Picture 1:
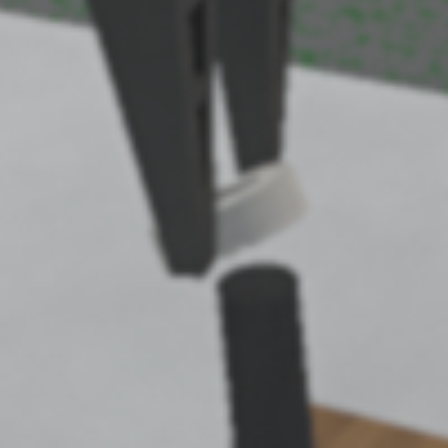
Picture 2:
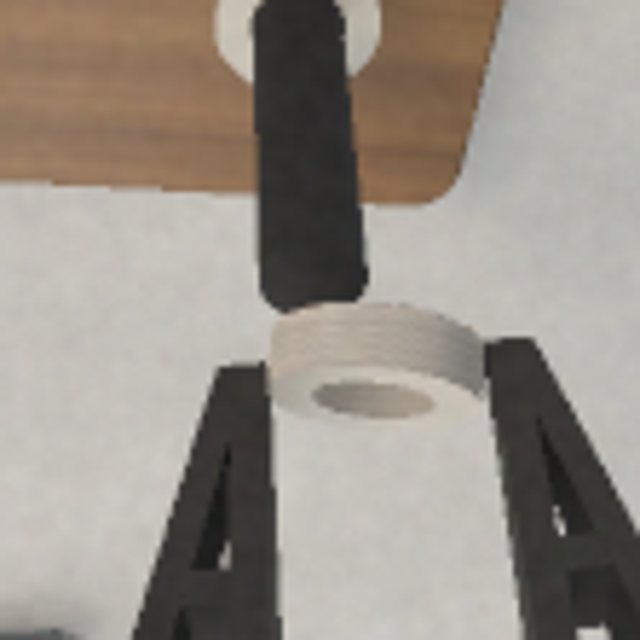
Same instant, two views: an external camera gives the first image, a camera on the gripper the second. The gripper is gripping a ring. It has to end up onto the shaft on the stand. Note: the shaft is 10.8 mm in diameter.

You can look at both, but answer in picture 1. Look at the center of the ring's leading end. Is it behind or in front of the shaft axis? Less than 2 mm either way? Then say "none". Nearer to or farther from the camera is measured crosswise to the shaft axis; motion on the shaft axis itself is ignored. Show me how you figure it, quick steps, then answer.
Picture 1: leading end at [238, 240], shaft at [257, 282]
Picture 2: leading end at [378, 339], shaft at [313, 280]
Let g be the gap along the axis, d the offset away from picture 1's camera, and s the offset to the right in picture 1
s ≈ -1.9 mm
In picture 1 it looks 5.4 mm out along the axis: 0.88 g + 0.47 d = 5.4
In picture 2 it looks 5.7 mm across the axis (right is positive): -0.9 d - 0.43 s = 5.7
Solving: g = 9.0 mm, d = -5.4 mm
Final answer: In front

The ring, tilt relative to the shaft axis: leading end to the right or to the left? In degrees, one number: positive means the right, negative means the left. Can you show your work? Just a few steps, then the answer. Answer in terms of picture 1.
Leading end at [238, 240]
10 mm back along its center line: [205, 166]
If it were straight, that would be at [230, 167]
The difference has a component of 24.8 px to the left
At about 7.99 px/mm, that's 24.8 / 7.99 = 3.1 mm
Its tail end leans asin(3.1 / 10) = 18° that way, so its leading end points to the right
Final answer: 18

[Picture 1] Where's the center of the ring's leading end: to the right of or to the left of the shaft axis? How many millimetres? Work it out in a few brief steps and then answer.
Leading end at [238, 240], shaft at [257, 282]
Gap along the axis ≈ 9.0 mm
Pushed straight on, it lands at [244, 305]
Its miss has a component of 15.1 px to the left
Scale that way ≈ 7.89 px/mm
Offset = 15.1 / 7.89 = 1.9 mm
Final answer: Left, 1.9 mm

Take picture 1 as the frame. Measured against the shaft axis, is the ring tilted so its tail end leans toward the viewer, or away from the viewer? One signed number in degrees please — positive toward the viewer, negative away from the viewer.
-19
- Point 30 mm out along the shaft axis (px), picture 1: [236, 66]
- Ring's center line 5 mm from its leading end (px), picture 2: [374, 391]
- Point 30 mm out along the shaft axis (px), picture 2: [328, 530]
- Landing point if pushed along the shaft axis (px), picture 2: [371, 272]

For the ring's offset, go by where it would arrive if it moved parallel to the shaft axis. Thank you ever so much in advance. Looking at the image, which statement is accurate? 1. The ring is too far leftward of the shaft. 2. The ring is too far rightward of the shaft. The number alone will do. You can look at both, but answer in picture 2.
2

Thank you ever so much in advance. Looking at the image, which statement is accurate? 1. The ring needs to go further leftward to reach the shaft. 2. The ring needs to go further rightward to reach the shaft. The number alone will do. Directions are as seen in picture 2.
1

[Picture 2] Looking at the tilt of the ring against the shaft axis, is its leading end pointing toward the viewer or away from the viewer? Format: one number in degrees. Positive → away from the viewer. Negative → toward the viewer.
-25
